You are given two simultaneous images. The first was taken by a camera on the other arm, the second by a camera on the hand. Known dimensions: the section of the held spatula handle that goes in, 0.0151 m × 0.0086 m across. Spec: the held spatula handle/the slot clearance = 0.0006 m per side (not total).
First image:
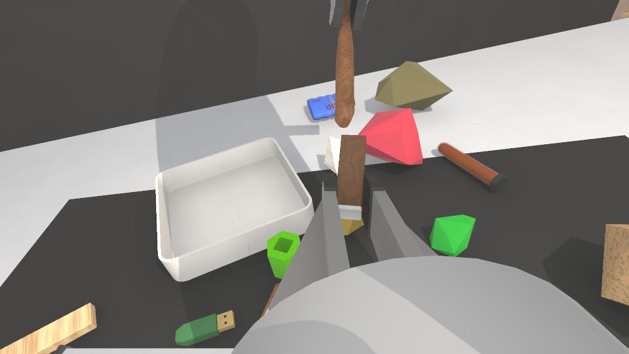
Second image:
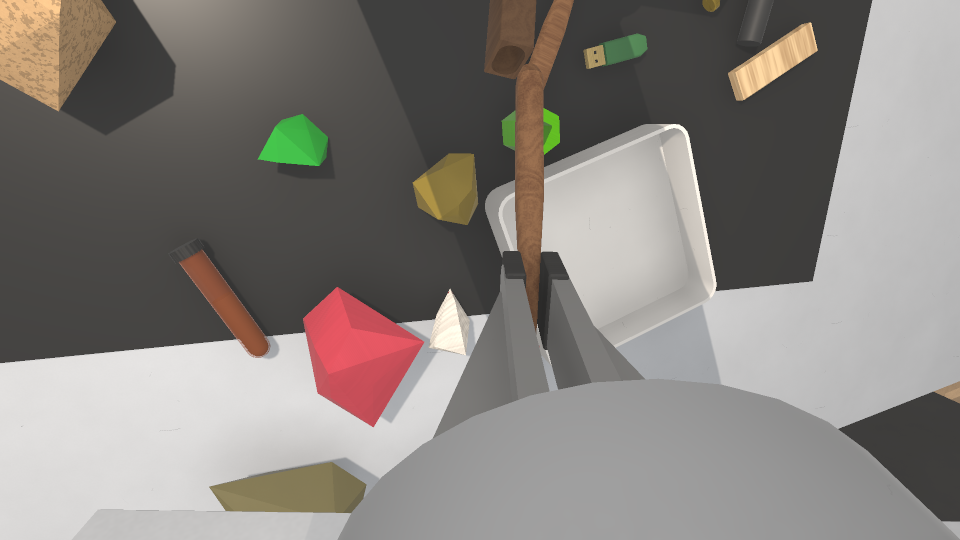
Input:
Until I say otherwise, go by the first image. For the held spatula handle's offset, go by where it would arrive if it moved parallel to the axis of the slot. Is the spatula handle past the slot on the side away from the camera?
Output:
No

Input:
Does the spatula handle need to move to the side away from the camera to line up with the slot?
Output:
Yes

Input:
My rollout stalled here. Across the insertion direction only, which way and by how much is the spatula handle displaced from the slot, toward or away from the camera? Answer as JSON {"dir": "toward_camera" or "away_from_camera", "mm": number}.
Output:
{"dir": "toward_camera", "mm": 7.3}

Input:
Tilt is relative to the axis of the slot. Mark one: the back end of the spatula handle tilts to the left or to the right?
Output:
left

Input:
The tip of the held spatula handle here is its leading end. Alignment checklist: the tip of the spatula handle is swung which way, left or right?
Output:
right

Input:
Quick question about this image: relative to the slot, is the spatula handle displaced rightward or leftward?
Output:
It's displaced leftward.

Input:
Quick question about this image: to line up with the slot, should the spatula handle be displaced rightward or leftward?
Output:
It should be displaced rightward.

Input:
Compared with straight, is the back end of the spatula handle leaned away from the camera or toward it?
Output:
Away from the camera
